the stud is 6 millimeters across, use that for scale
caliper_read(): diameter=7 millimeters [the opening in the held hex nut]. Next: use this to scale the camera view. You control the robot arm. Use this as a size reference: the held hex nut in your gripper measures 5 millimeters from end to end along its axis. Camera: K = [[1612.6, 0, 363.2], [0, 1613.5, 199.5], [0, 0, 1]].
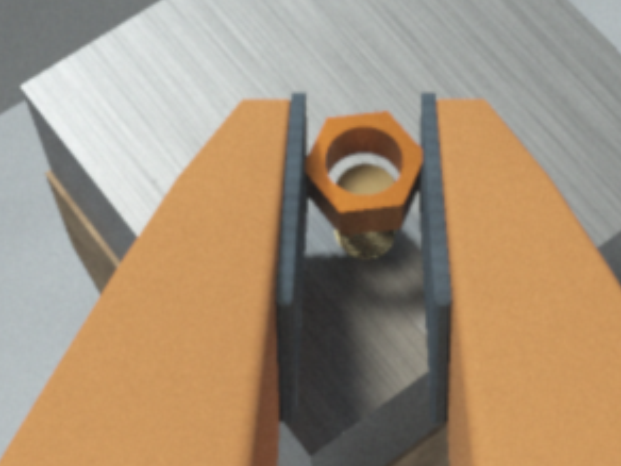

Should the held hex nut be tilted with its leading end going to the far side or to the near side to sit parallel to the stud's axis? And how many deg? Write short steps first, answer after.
Leading end at (364, 187)
10 mm back along its center line: (364, 132)
If it were straight, that would be at (364, 132)
The difference has a component of 0.0 px to the far side
At about 10.09 px/mm, that's 0.0 / 10.09 = 0.0 mm
Its back end leans asin(0.0 / 10) = 0° that way
Final answer: 0°

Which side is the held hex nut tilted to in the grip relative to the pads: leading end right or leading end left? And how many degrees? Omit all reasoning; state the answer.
0°
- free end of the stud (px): (365, 189)
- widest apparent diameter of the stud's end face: 63 px
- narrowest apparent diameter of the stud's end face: 55 px
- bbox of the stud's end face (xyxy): [334, 162, 396, 217]
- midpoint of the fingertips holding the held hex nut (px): (363, 146)
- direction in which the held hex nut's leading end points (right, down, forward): [0.00, 0.46, 0.89]
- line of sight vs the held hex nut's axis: 28°
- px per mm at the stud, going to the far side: 9.6
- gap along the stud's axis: 1.0 mm
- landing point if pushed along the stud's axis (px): (364, 192)
